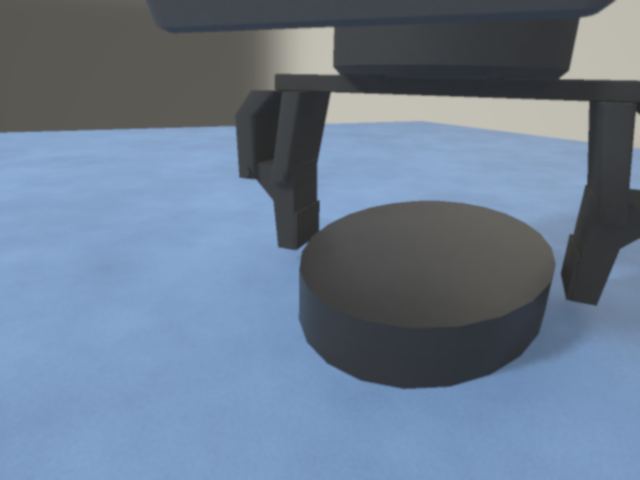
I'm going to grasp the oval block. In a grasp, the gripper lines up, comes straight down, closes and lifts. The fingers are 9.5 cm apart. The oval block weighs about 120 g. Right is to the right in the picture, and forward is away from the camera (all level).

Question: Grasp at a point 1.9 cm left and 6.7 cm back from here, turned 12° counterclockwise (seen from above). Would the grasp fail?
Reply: Yes.
